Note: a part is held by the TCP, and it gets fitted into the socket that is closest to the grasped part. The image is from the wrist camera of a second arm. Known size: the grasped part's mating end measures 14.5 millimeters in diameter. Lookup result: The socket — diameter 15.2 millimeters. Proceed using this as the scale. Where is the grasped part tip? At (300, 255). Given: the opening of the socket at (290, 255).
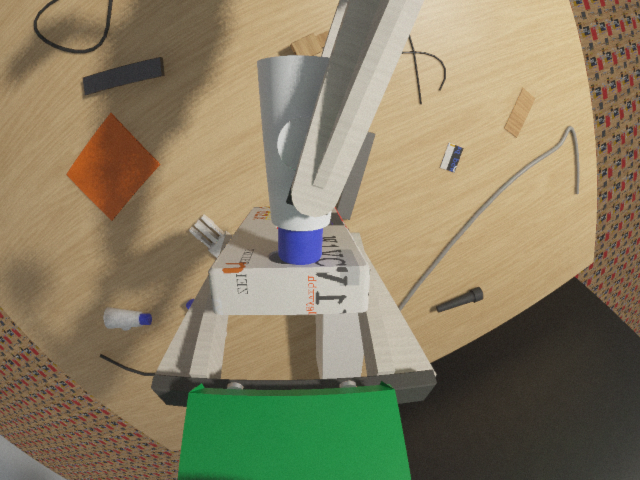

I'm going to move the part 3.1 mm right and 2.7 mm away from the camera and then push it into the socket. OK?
No. That move goes the wrong way. Swing the part's back end 7° away from the camera, pivoting on its tip. Shift the part 3.1 mm left and 2.7 mm away from the camera. Then slide it straight in.
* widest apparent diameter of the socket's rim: 44 px
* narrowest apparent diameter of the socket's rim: 14 px
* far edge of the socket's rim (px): (290, 249)
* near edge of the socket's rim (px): (290, 263)
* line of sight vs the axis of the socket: 71°
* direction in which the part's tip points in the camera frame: [-0.04, 0.92, 0.39]
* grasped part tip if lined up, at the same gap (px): (290, 253)
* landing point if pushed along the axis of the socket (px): (300, 258)
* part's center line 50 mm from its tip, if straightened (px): (298, 101)
